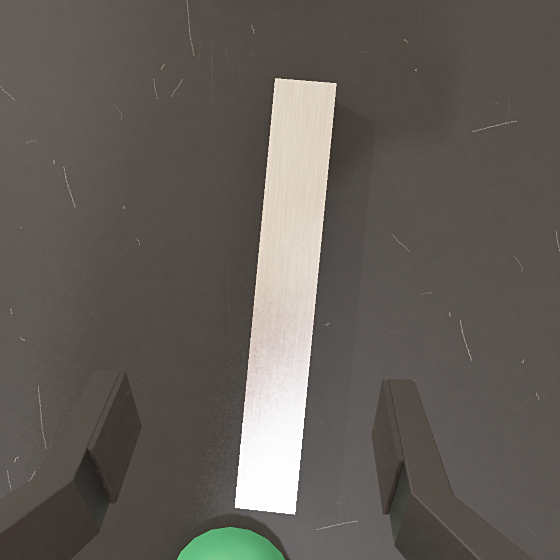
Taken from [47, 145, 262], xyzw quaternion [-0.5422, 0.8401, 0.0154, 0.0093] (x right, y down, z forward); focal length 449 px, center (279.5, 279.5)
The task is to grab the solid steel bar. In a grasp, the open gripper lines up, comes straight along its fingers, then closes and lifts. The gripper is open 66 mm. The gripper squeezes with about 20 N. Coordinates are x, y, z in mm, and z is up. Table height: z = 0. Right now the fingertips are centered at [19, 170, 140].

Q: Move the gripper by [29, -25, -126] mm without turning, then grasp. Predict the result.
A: It's held firmly, and lifts cleanly.

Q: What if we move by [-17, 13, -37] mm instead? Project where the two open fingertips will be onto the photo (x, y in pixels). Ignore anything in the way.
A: [160, 428] and [344, 434]

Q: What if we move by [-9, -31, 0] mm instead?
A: [251, 384] and [497, 392]

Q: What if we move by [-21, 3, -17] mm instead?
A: [173, 449] and [386, 457]

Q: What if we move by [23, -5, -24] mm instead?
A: [143, 308] and [346, 314]

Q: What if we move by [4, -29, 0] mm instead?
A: [223, 346] and [468, 353]
